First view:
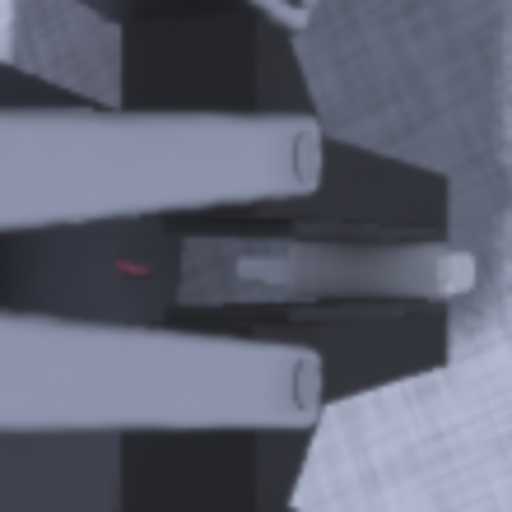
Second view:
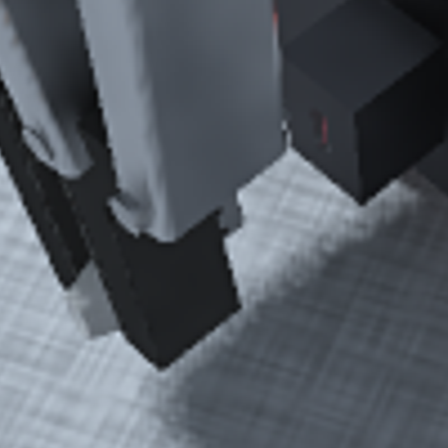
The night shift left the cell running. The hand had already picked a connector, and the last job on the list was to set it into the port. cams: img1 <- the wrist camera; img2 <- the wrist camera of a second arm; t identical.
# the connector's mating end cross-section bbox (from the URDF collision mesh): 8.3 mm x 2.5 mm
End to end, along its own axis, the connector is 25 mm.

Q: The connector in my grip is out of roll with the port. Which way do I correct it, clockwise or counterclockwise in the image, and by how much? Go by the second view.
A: Clockwise, by 8°.

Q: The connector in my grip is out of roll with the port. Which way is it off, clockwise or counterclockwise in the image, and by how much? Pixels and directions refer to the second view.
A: Counterclockwise, by 8°.

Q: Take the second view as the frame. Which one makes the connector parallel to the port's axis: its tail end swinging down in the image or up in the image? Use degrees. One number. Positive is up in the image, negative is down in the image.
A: -1
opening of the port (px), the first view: (137, 267)
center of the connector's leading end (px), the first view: (253, 268)
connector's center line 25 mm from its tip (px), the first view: (460, 272)
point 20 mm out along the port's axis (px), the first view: (290, 267)
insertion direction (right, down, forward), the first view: [-0.91, 0.00, 0.41]
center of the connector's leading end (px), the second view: (235, 201)
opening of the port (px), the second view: (320, 130)
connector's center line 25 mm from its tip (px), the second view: (79, 317)
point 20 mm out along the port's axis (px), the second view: (203, 220)
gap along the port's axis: 14.8 mm
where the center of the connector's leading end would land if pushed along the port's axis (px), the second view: (320, 135)
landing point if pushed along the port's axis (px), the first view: (141, 268)

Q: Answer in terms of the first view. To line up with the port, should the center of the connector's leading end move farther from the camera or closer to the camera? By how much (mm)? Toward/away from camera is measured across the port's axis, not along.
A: closer, 1.0 mm
